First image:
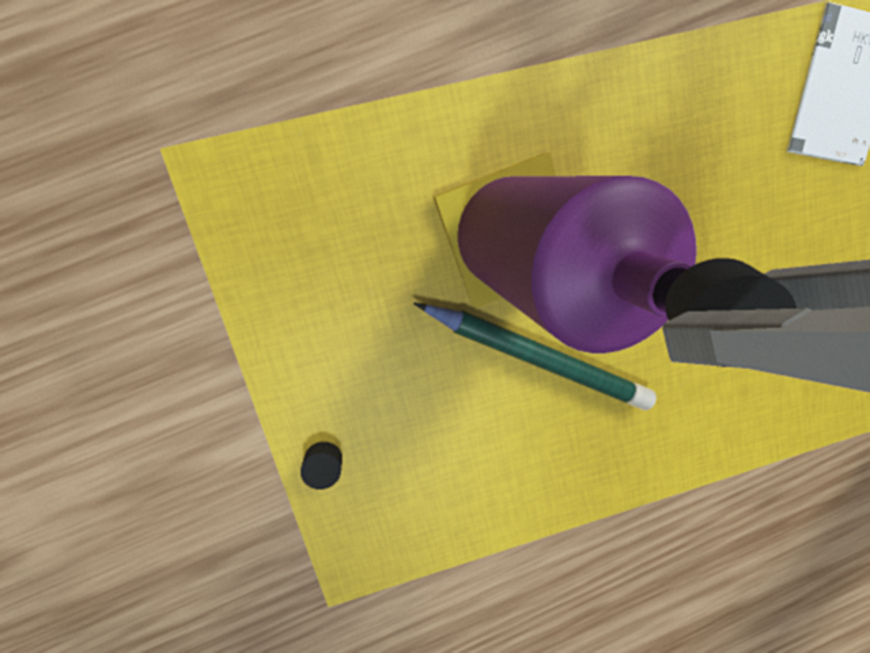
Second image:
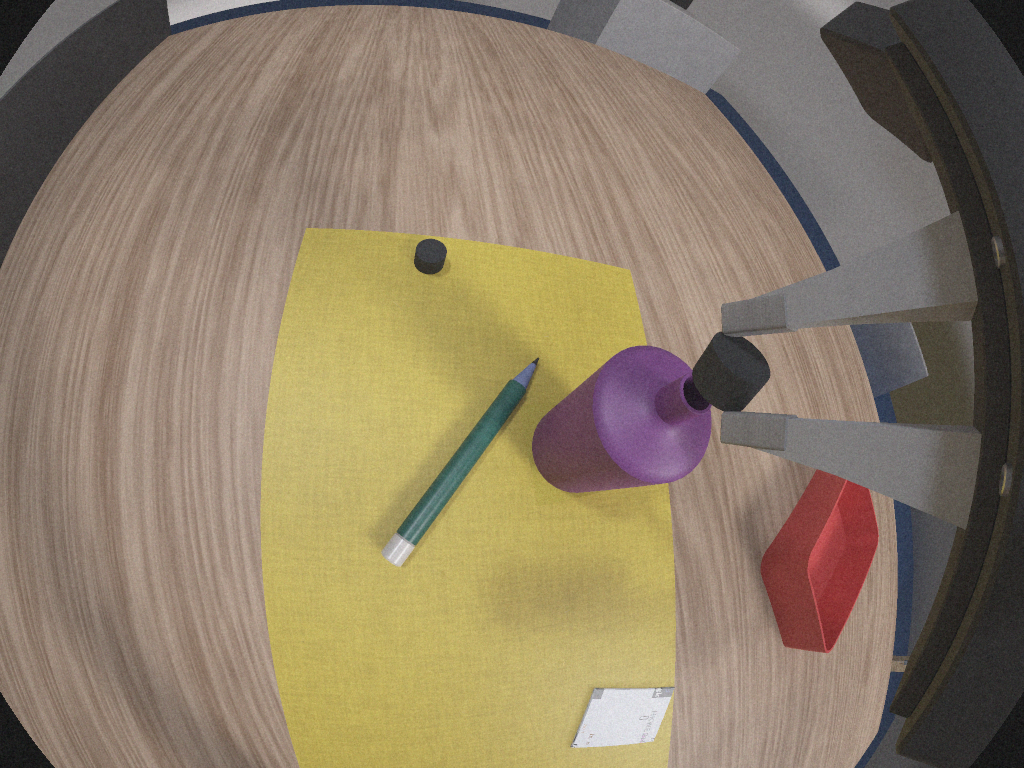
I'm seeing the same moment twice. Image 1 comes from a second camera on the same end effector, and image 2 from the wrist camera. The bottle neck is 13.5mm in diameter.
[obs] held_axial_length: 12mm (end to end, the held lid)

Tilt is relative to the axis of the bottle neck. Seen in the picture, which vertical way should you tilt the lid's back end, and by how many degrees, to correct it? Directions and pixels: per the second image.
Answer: Down, 21.1°
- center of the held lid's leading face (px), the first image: [713, 300]
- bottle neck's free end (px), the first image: [673, 290]
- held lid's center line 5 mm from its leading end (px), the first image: [722, 309]
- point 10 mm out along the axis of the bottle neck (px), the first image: [706, 301]
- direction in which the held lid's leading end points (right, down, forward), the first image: [0.18, -0.41, 0.90]
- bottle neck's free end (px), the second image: [697, 392]
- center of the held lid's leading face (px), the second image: [719, 386]
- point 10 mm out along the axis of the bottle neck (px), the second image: [718, 382]
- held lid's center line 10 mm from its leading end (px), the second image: [738, 362]
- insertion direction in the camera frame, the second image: [-0.18, 0.30, 0.94]
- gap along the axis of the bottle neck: 0.0104 m
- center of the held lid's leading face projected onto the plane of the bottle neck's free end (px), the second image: [698, 396]
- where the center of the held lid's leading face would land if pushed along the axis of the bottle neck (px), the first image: [678, 288]
